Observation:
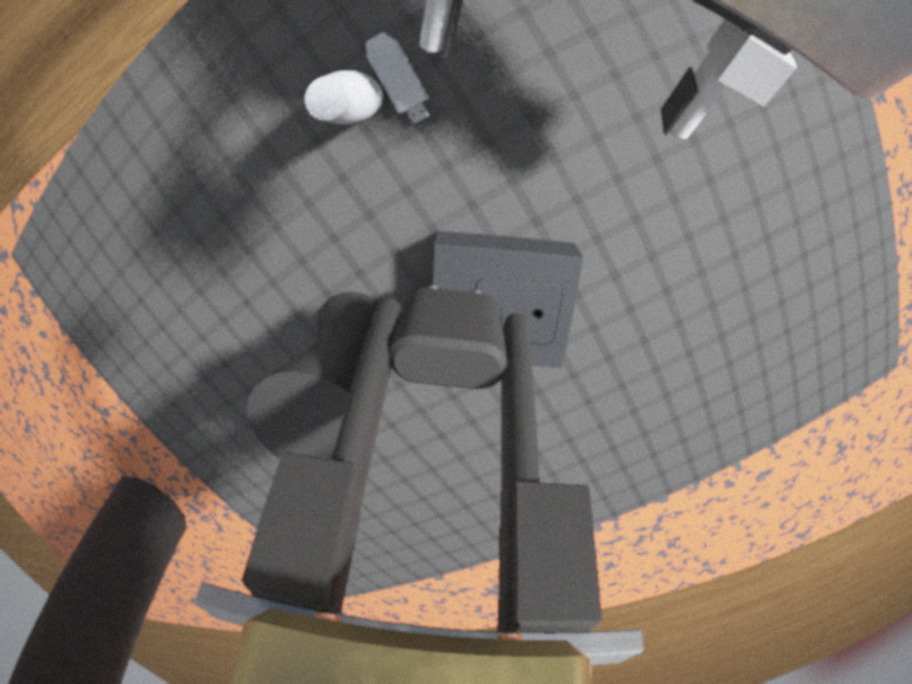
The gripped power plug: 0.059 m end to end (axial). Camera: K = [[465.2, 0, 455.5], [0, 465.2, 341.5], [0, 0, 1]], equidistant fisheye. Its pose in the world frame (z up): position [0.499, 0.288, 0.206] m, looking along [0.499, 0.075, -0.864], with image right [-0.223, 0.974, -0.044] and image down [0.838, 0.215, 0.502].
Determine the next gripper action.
Twist the gripped power plug 2° counterclockwise, as seen from its back end. Shift the gripped power plug 26.9 mm right and 11.6 mm away from the camera. Then push it straight in.
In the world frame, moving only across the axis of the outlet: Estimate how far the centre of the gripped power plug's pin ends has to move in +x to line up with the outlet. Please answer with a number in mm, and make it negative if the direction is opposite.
3.6
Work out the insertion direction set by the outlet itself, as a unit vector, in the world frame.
[0.00, 0.00, -1.00]
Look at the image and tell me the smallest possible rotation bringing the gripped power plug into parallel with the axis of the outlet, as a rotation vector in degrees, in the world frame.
[0, 0, 0]
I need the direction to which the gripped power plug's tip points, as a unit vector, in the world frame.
[0.00, -0.01, -1.00]
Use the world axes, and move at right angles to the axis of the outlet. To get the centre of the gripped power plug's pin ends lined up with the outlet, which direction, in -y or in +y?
+y
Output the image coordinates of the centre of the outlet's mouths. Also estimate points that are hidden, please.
(516, 312)
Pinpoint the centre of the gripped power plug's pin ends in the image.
(454, 292)
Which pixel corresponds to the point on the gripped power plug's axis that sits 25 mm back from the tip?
(452, 318)
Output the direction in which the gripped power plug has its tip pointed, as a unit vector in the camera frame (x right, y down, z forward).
[0.04, -0.50, 0.86]
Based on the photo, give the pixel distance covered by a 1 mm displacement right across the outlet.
2.2
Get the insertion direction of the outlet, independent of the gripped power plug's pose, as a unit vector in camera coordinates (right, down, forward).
[0.04, -0.50, 0.86]
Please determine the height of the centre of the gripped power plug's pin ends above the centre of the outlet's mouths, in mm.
1.5
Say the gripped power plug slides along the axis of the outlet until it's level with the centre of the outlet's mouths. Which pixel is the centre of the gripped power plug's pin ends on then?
(454, 290)
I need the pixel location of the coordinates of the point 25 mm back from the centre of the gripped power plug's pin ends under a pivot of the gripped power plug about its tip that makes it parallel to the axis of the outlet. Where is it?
(451, 318)
